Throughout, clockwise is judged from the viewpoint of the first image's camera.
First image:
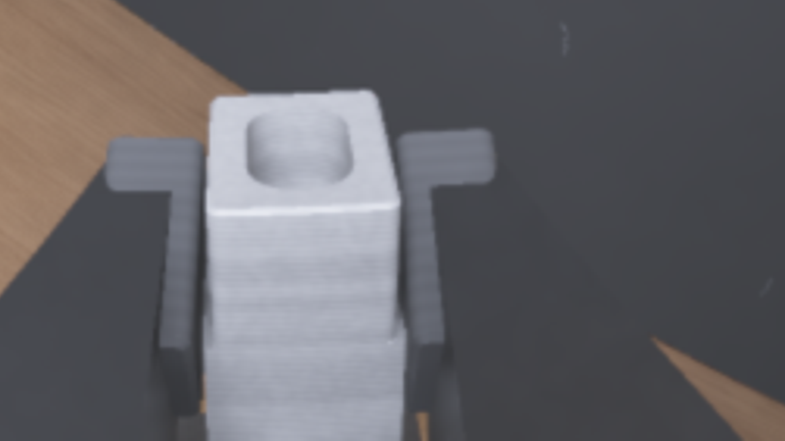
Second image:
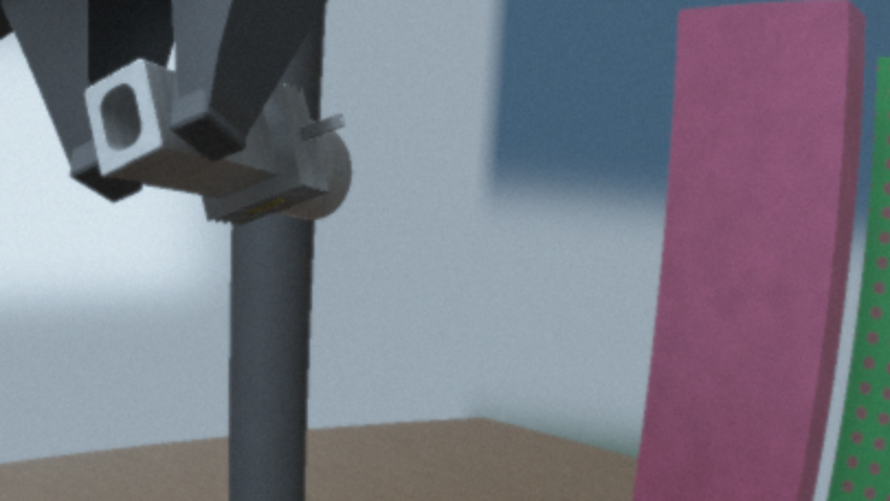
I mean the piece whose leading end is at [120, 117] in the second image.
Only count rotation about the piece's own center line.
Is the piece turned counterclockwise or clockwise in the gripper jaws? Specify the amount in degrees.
2.3° counterclockwise

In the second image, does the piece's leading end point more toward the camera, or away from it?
Toward
